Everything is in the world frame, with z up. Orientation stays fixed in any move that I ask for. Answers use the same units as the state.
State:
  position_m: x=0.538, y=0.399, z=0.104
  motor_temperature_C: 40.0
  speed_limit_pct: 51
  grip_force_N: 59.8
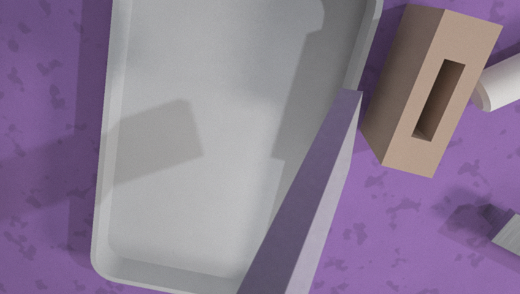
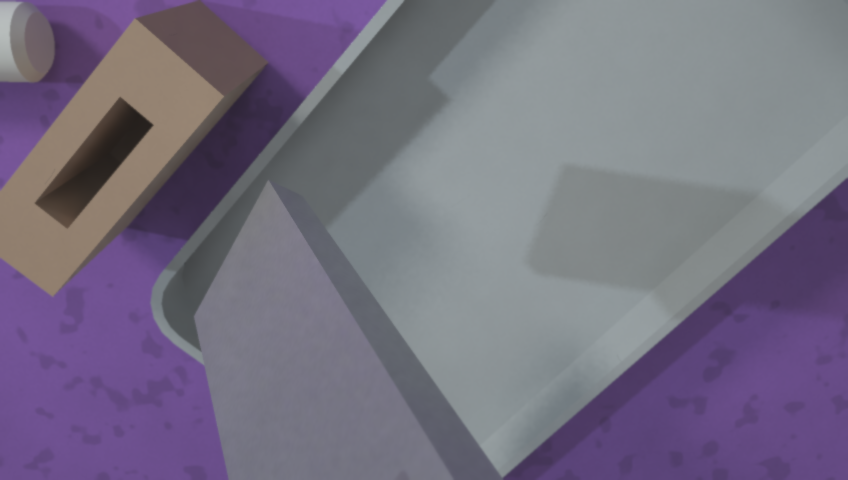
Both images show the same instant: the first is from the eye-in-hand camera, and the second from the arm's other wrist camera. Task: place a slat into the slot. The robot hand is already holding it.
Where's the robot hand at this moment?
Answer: x=0.538, y=0.399, z=0.104
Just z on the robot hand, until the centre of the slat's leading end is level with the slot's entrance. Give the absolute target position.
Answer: x=0.538, y=0.399, z=0.089
